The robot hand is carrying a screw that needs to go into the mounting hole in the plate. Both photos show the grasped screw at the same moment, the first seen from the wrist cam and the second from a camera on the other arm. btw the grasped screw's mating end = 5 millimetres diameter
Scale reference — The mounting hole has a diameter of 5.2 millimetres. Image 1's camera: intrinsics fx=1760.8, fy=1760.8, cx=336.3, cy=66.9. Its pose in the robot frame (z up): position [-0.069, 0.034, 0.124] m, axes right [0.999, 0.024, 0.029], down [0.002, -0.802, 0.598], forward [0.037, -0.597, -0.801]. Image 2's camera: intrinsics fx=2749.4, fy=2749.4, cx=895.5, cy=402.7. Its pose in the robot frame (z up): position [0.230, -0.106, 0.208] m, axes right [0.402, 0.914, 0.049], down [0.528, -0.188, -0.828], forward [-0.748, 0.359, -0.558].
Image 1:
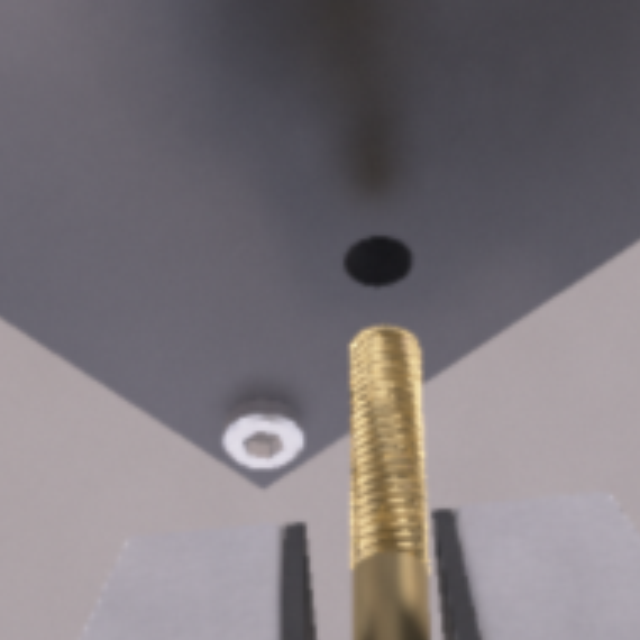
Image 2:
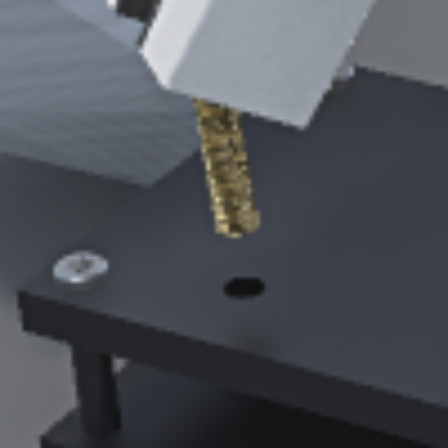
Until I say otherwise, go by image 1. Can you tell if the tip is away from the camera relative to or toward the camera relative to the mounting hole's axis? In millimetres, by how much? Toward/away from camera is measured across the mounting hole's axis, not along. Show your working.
Image 1: tip at x=384, y=347, mounting hole at x=378, y=261
Image 2: tip at x=237, y=226, mounting hole at x=244, y=287
Let g be the gap along the axis, d the offset away from image 1's camera, and s the offset to the right in image 1
s ≈ 0.0 mm
In image 1 it looks 6.0 mm out along the axis: 0.68 g + 0.73 d = 6.0
In image 2 it looks 7.4 mm out along the axis: 0.85 g - 0.13 d - 0.5 s = 7.4
Solving: g = 8.7 mm, d = 0.1 mm
Answer: Away, 0.1 mm
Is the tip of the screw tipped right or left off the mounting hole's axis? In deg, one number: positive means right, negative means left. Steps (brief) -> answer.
Tip at x=384, y=347
20 mm back along its center line: x=390, y=594
If it were straight, that would be at x=401, y=582
The difference has a component of 11.7 px left
At about 16.19 px/mm, that's 11.7 / 16.19 = 0.7 mm
Its rear end leans asin(0.7 / 20) = 2° that way, so its tip points right
Answer: 2
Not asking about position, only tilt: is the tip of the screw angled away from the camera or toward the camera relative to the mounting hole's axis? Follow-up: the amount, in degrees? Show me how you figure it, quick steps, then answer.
Tip at x=384, y=347
20 mm back along its center line: x=390, y=594
If it were straight, that would be at x=401, y=582
The difference has a component of 11.9 px away from the camera
At about 10.09 px/mm, that's 11.9 / 10.09 = 1.2 mm
Its rear end leans asin(1.2 / 20) = 3° that way, so its tip points toward the camera
Answer: Toward, 3°
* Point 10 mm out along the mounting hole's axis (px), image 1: x=385, y=359
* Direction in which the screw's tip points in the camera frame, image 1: [0.00, -0.65, 0.76]
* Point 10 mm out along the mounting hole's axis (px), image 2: x=237, y=217
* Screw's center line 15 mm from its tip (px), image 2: x=218, y=116
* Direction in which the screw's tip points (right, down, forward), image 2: [0.02, 0.83, 0.56]
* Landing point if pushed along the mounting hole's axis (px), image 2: x=243, y=288
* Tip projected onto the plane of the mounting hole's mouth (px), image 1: x=379, y=262
